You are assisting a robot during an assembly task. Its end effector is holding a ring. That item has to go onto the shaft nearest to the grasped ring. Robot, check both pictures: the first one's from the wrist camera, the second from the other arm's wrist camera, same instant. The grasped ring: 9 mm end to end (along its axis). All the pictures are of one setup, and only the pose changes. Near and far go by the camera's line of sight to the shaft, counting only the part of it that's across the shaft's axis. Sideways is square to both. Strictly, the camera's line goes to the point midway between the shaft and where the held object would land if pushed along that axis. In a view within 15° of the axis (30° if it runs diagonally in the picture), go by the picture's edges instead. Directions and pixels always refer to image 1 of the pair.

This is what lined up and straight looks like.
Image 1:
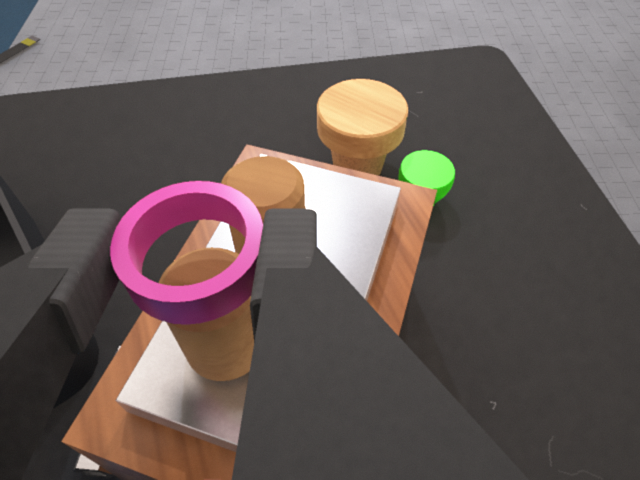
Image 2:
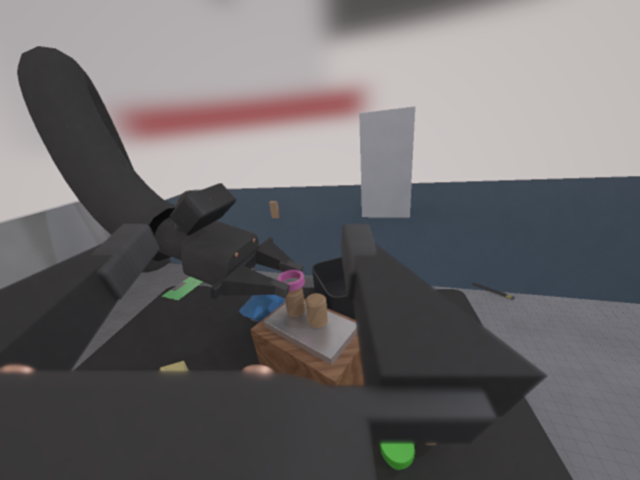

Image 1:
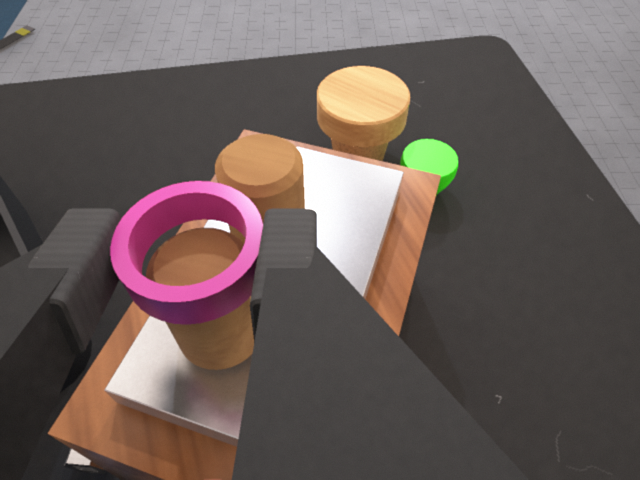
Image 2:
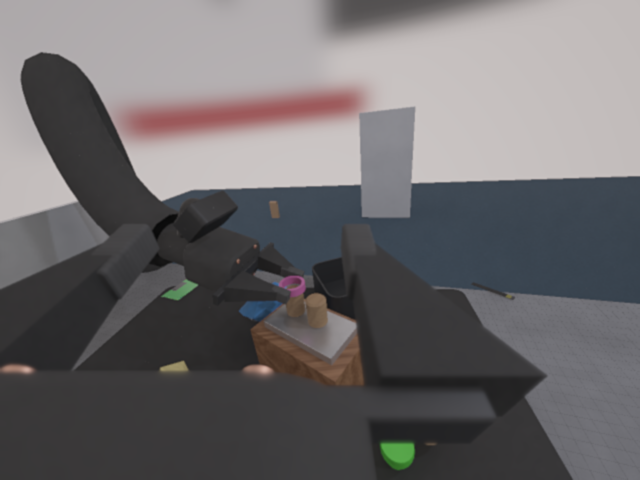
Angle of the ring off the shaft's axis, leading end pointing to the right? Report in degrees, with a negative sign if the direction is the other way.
0

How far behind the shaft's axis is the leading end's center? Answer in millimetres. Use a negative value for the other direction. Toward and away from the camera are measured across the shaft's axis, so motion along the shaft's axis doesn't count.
0.1

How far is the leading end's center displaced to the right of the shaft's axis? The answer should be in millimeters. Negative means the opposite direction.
0.1

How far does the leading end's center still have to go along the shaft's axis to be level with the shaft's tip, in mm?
0.2 mm

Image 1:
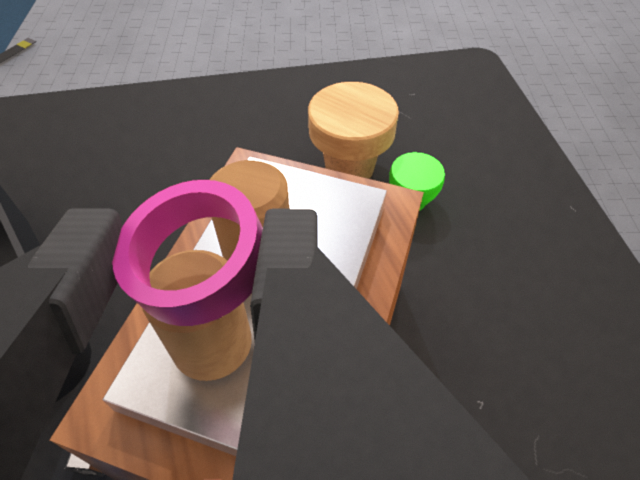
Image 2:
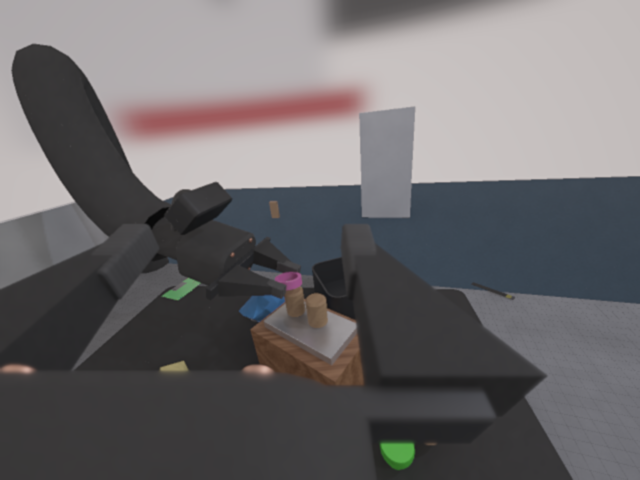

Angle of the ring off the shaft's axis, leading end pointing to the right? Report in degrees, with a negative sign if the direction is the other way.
10

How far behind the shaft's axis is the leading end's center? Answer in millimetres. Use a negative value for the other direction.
-2.8

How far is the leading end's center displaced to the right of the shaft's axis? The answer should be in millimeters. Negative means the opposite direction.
4.2

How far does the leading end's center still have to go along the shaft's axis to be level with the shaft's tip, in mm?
9.9 mm

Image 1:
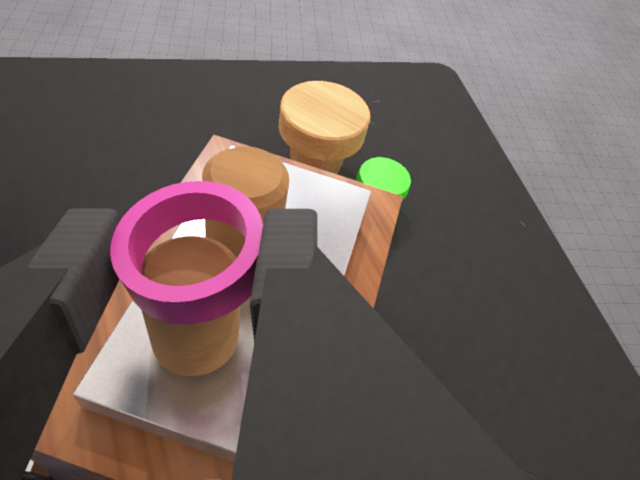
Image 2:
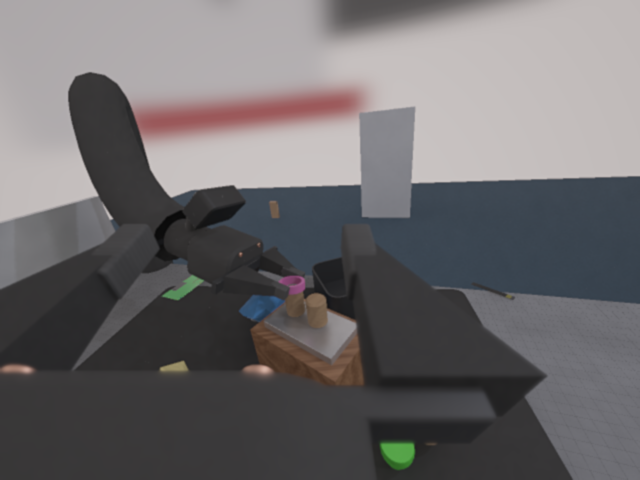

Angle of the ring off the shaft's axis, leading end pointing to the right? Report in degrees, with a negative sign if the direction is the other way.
9

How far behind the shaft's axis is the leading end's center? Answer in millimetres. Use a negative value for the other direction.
0.3

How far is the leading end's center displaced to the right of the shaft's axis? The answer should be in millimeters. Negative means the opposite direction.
1.8

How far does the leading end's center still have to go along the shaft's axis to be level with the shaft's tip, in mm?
2.7 mm

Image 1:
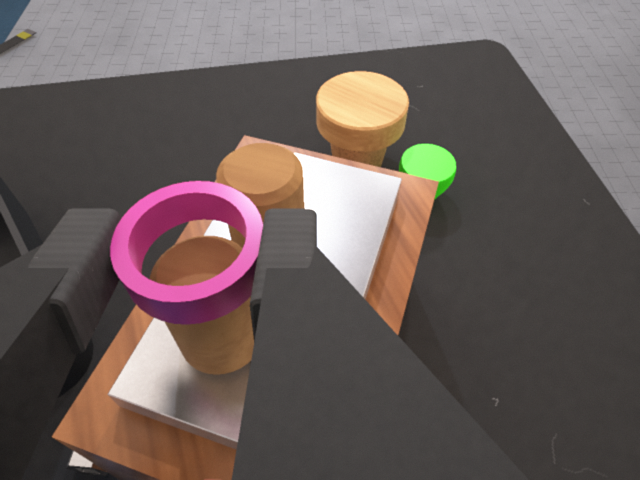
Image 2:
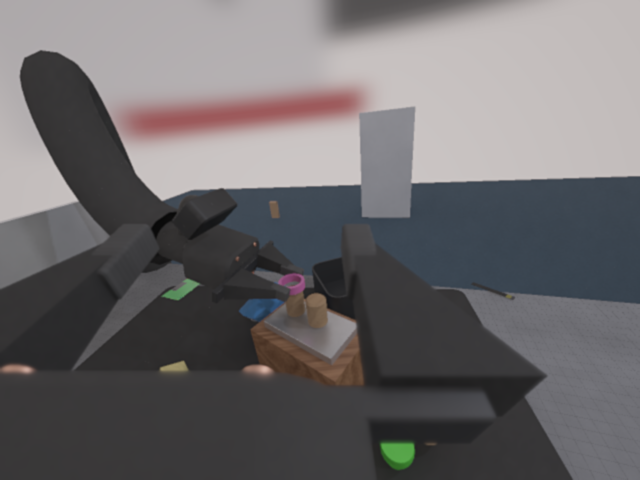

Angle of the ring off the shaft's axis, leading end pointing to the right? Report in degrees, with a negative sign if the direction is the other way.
0

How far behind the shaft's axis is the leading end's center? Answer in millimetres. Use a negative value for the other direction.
0.1

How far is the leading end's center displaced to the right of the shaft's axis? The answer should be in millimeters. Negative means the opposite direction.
0.2

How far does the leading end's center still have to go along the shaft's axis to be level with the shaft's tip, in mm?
3.0 mm

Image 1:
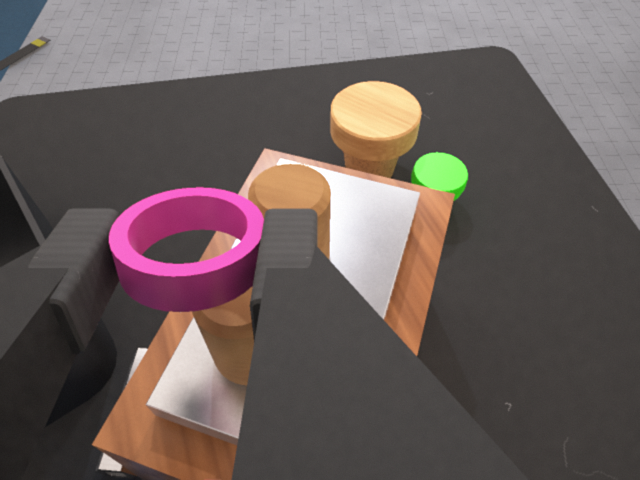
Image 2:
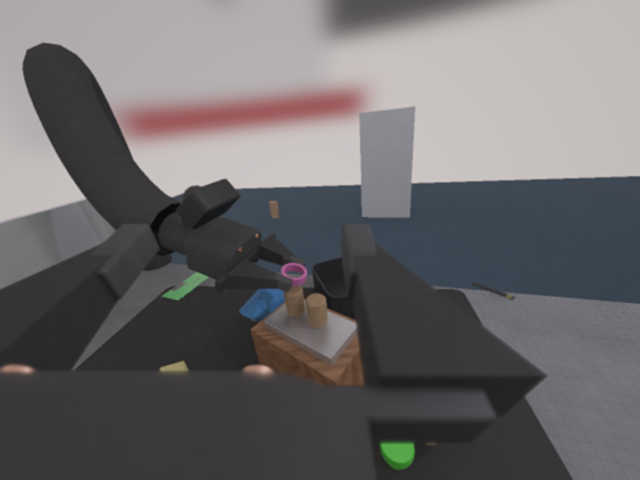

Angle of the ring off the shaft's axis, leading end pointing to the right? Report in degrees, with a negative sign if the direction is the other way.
-8

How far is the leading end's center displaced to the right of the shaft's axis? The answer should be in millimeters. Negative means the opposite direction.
-6.6

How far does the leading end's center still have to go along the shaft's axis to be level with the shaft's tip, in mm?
11.5 mm
